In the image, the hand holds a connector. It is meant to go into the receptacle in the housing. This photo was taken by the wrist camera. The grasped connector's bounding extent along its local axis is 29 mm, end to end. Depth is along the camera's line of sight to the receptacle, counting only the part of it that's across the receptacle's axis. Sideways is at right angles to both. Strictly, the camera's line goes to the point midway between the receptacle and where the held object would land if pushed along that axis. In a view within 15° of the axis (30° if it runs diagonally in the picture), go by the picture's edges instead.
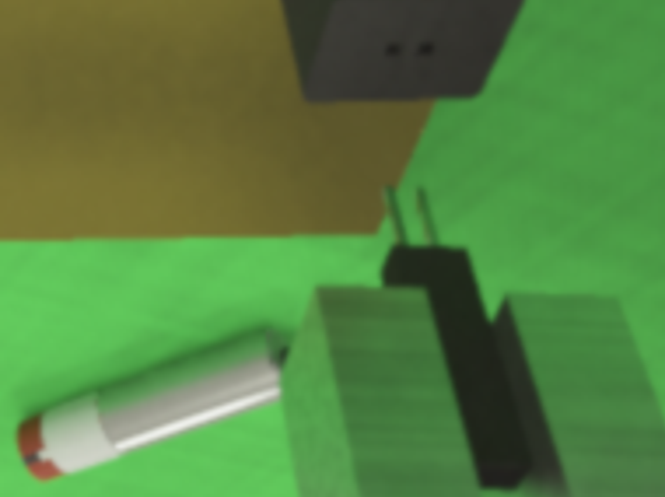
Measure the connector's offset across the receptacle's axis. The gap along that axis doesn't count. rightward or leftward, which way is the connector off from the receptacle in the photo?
leftward

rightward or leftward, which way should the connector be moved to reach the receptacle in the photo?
rightward

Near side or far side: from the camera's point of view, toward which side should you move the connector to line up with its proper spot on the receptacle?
Near side

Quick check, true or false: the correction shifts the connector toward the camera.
True

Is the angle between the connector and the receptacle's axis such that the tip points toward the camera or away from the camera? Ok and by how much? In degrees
away, 7 degrees

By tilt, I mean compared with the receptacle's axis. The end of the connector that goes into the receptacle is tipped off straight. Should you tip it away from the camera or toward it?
toward

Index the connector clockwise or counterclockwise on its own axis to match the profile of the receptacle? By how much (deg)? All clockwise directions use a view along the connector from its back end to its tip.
Hard to tell from this view: probably between 10 degrees clockwise and 22 degrees counterclockwise. A closer look or another angle would help.

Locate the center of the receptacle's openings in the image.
[409, 50]

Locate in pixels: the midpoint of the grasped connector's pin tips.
[403, 189]

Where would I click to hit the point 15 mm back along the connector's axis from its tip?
[440, 324]

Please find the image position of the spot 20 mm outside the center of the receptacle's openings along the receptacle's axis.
[467, 245]

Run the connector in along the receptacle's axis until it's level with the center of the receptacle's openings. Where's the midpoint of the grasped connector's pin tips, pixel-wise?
[387, 133]
